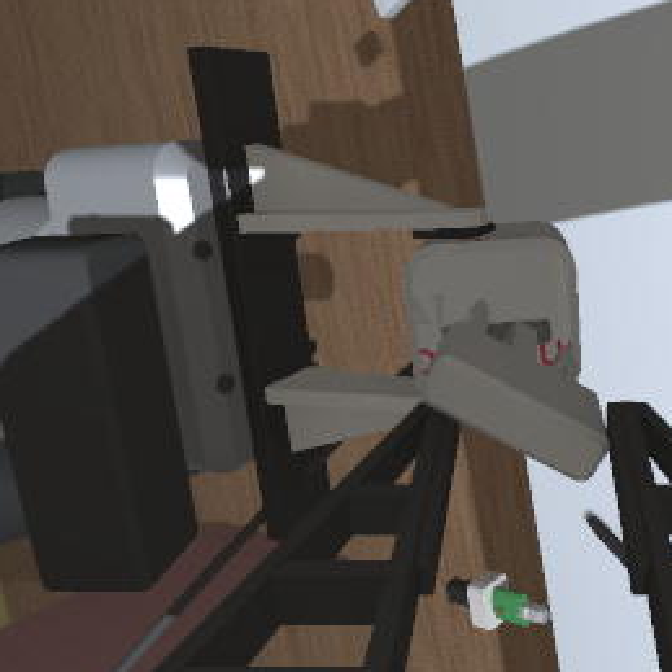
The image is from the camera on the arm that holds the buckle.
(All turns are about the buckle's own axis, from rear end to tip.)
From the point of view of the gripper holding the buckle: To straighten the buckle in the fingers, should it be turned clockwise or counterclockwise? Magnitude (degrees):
29 degrees counterclockwise

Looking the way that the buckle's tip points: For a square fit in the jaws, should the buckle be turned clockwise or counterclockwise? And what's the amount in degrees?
29 degrees counterclockwise

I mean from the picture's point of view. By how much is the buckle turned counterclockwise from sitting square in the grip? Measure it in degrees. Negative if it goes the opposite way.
-29
